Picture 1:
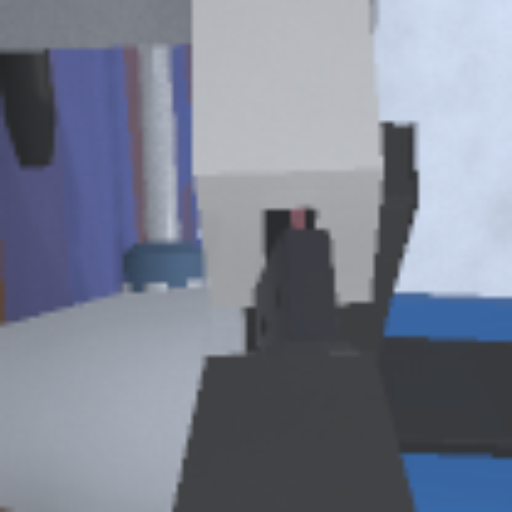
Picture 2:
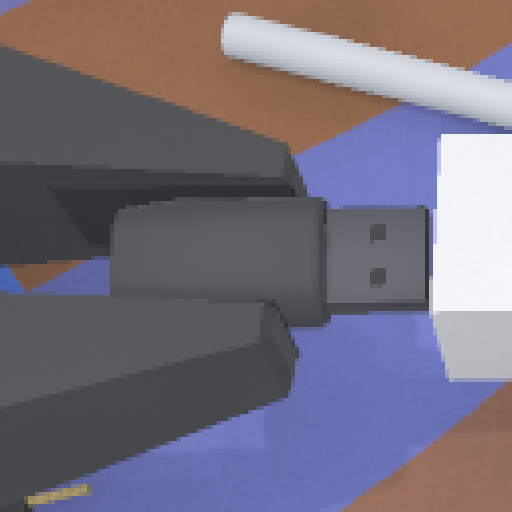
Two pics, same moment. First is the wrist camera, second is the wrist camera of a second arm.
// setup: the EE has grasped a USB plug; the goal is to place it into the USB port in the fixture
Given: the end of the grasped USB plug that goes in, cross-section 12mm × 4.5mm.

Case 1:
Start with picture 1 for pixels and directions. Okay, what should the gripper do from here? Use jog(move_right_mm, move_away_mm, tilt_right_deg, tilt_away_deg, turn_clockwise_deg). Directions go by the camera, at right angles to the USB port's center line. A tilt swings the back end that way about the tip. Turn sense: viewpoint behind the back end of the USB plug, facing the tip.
jog(0.0, 0.0, -2, -2, -16)
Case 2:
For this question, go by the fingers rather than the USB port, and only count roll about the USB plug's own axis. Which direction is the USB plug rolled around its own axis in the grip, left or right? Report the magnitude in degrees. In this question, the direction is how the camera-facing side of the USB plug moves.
16 deg right
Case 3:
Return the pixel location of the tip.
(290, 259)
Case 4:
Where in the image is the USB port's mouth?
(289, 244)
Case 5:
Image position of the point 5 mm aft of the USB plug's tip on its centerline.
(294, 306)
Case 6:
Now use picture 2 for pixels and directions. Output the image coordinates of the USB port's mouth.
(444, 258)
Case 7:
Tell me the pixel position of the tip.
(430, 258)
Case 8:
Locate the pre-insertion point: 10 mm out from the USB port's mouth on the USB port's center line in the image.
(359, 260)
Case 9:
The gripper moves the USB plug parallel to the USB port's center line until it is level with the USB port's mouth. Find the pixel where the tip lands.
(444, 258)
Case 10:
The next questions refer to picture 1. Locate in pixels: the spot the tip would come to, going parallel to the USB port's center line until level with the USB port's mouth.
(289, 244)
